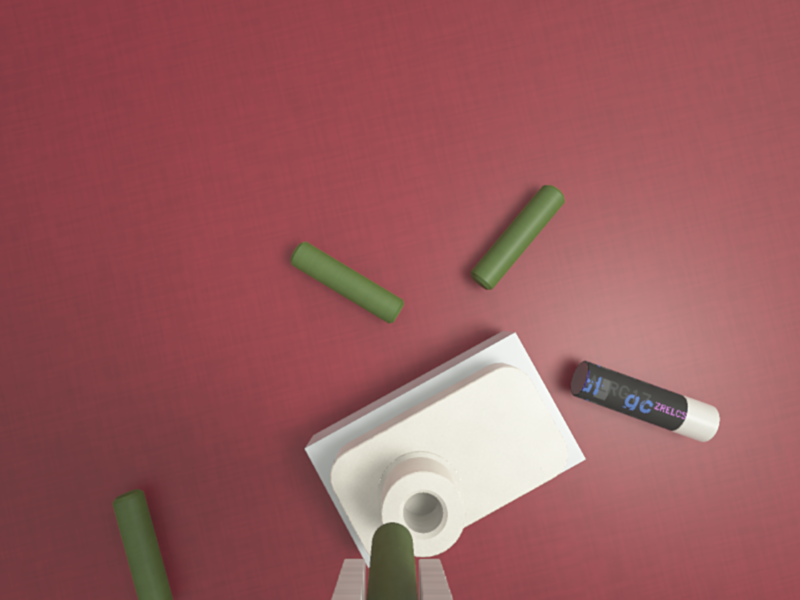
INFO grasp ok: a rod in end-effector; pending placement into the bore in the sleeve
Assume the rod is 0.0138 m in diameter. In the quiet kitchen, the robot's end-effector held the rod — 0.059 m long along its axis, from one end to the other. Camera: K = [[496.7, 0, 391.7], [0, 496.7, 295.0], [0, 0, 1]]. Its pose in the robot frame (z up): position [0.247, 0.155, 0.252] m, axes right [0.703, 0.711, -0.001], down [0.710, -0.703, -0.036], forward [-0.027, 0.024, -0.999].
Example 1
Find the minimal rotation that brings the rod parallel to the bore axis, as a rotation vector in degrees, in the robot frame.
[0, 0, 0]
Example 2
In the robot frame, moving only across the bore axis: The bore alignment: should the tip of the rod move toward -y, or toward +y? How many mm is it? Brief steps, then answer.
Move to the right ≈ 11.6 mm, along [0.65, 0.76, 0.00]
Move further from the camera ≈ 0.1 mm, along [0.76, -0.65, 0.00]
y: 11.6 × 0.76 + 0.1 × -0.65 = 8.8 mm
Final answer: +y, 8.8 mm
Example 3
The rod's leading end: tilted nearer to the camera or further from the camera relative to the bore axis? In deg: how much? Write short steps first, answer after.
If it were straight, the rod would be seen about 24° from end-on
It's seen about 24° from end-on
Its back end leans 24 - 24 = 0°
Final answer: 0°
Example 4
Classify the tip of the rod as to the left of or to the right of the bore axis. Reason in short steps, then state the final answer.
Leading end at [392, 540], bore at [423, 514]
Gap along the axis ≈ 20.0 mm
Pushed straight in, it lands at [392, 516]
Its miss has a component of 30.9 px to the left
Scale that way ≈ 2.67 px/mm
Offset = 30.9 / 2.67 = 11.6 mm
Final answer: Left
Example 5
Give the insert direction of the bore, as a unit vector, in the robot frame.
[0.00, 0.00, -1.00]
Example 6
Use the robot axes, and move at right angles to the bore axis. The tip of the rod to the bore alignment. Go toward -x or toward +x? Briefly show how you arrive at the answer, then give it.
Move to the right ≈ 11.6 mm, along [0.65, 0.76, 0.00]
Move further from the camera ≈ 0.1 mm, along [0.76, -0.65, 0.00]
x: 11.6 × 0.65 + 0.1 × 0.76 = 7.6 mm
Final answer: +x
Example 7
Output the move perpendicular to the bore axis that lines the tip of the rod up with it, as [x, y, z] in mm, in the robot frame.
[7.6, 8.8, 0.0]
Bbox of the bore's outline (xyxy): [403, 493, 443, 535]
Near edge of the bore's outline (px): [421, 493]
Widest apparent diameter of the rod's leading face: 32 px
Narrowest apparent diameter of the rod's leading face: 31 px
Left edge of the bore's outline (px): [402, 515]
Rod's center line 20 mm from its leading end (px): [392, 571]
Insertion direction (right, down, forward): [0.00, 0.04, 1.00]
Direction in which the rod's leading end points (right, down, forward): [0.00, 0.04, 1.00]
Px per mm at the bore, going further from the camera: 2.7
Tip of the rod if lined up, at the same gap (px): [426, 538]
